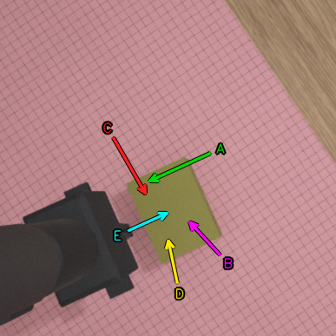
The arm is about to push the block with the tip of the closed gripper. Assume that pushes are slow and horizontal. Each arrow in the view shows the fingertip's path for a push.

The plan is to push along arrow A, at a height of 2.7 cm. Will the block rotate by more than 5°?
Yes.
